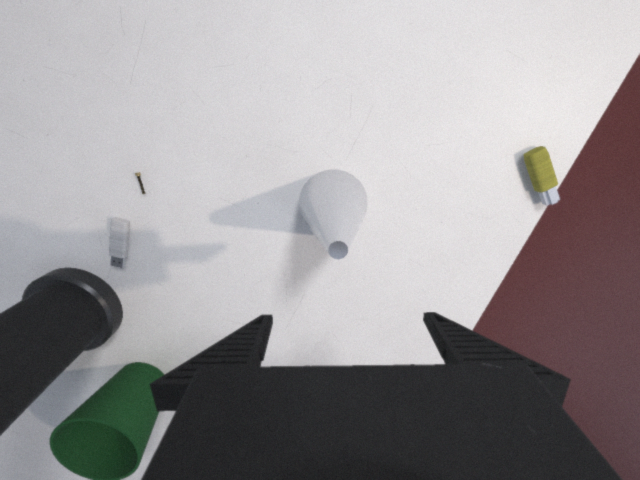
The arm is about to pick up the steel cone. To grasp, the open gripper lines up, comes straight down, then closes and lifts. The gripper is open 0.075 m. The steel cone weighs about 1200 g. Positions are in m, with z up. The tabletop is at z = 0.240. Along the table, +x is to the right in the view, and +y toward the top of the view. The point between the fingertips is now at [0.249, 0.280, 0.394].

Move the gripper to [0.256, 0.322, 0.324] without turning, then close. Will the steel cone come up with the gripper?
No.

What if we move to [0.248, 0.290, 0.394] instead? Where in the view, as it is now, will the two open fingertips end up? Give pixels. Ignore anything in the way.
[270, 301] and [424, 299]

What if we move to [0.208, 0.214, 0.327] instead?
[238, 340] and [335, 338]
